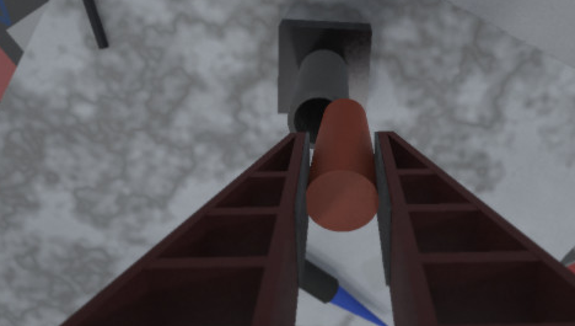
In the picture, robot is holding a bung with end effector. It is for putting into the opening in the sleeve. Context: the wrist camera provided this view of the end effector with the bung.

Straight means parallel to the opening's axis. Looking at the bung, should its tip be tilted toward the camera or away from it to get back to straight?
away
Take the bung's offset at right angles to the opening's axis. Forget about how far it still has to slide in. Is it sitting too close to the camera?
Yes
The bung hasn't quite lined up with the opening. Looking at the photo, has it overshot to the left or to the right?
It has overshot to the right.
